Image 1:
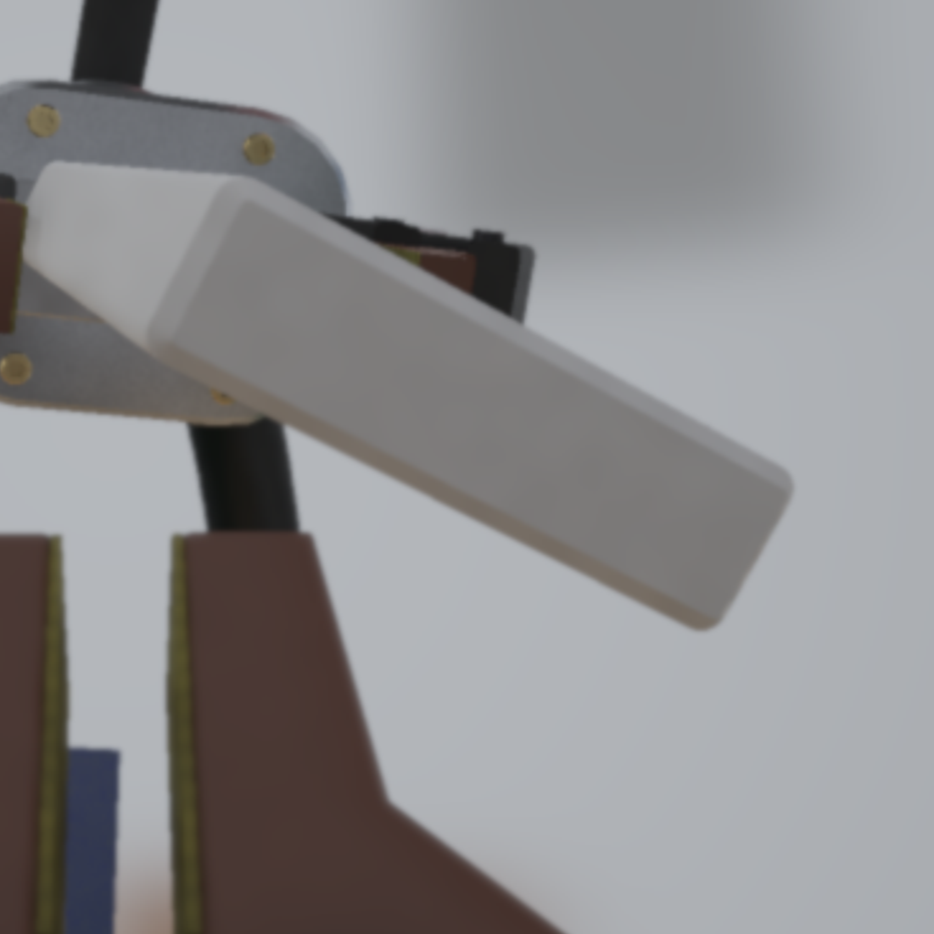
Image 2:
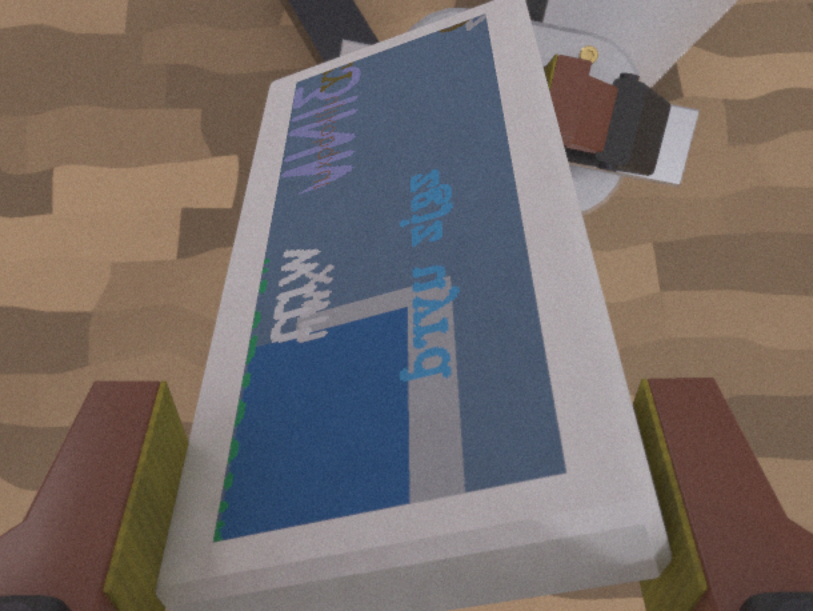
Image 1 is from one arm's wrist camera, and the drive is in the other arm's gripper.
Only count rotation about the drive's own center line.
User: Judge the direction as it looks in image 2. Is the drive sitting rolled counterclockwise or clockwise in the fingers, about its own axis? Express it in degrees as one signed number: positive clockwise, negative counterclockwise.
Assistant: -20
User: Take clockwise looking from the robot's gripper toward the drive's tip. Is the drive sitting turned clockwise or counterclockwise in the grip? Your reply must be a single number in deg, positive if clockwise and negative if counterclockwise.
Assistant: -20
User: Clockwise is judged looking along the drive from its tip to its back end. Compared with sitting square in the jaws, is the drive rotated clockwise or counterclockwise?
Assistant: clockwise
